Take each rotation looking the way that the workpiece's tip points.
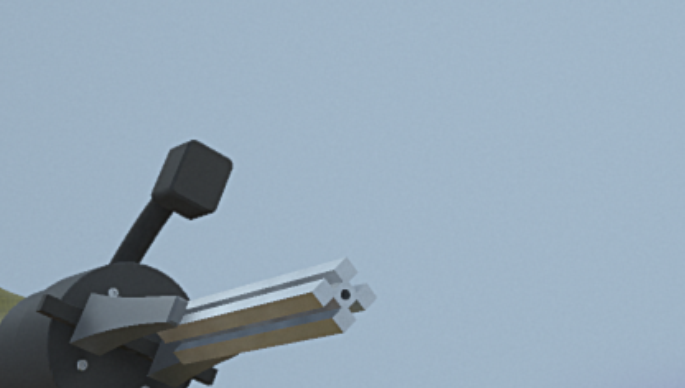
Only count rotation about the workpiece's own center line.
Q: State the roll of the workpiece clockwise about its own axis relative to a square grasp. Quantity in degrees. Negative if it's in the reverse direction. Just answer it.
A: -26
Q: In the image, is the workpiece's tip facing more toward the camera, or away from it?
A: Toward
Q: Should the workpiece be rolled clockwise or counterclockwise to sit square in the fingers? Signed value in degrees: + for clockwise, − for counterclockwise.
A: 26
